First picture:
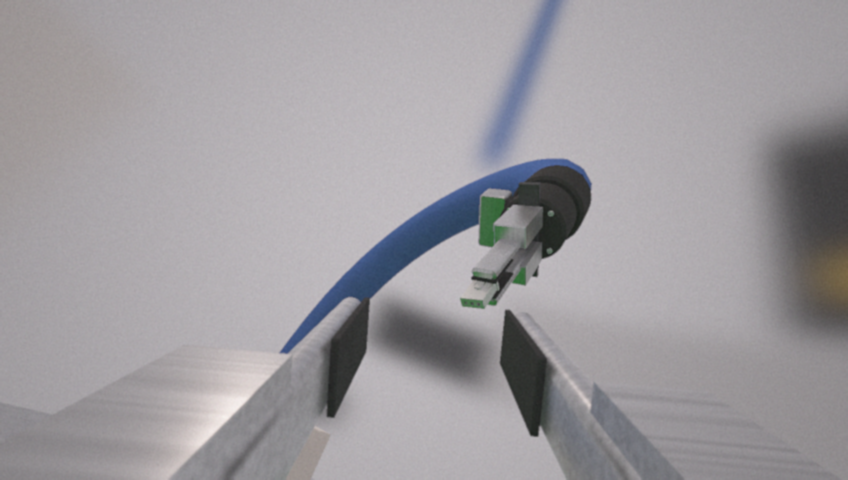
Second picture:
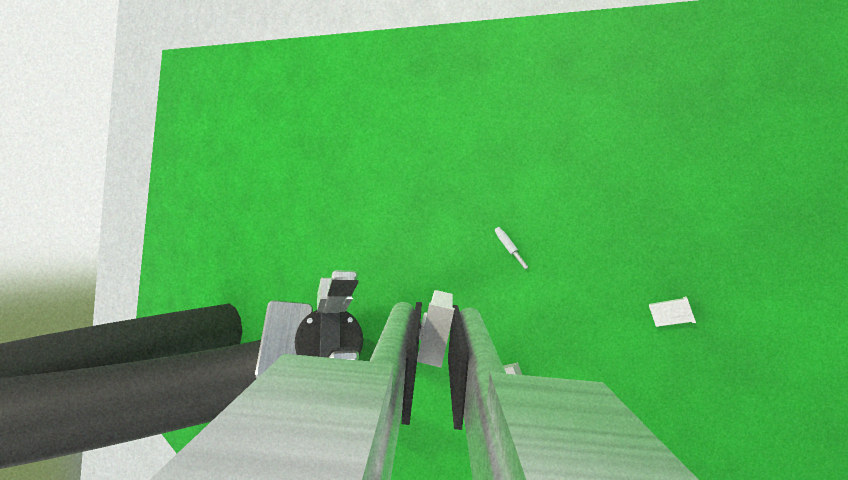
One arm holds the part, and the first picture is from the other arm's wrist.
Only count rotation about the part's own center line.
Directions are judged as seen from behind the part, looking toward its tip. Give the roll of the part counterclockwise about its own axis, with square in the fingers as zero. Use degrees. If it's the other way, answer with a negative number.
-8
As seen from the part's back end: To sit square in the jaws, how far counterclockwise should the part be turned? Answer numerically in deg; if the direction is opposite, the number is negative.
8
